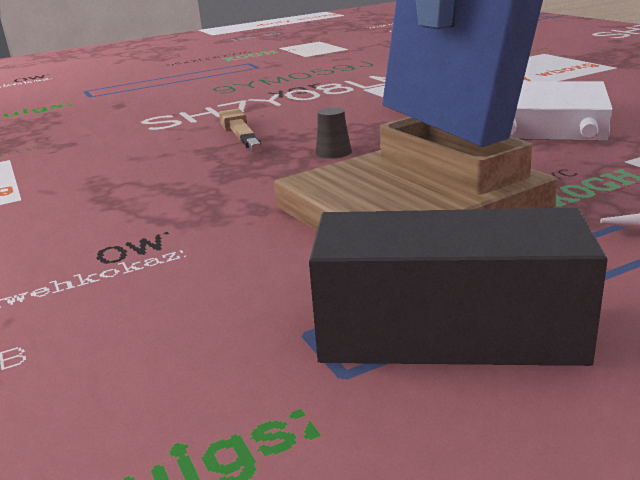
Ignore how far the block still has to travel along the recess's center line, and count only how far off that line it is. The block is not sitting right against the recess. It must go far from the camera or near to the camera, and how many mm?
Far from the camera, by 2.8 mm.
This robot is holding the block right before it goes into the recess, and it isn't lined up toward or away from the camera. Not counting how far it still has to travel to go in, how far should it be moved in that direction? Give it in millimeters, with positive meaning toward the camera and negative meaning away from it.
-2.8 mm
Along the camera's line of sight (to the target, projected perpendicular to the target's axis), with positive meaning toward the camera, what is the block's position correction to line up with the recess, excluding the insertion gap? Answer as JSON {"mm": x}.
{"mm": -2.8}
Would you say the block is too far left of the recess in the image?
Yes
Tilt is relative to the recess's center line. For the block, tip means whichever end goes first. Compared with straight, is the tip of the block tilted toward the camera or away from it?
The tip is tilted 2.7° away from the camera.
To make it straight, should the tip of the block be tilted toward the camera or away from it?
The tip should be tilted 2.7° toward the camera.
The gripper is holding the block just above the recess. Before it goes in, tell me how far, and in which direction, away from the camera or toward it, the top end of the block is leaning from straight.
2.7 degrees, toward the camera
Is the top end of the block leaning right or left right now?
Right
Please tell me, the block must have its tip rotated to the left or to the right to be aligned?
To the right.
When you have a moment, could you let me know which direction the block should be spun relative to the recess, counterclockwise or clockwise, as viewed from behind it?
Clockwise
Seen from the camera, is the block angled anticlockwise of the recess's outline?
Yes
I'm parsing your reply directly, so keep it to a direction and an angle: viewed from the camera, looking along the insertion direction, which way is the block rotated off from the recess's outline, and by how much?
counterclockwise 9.2°
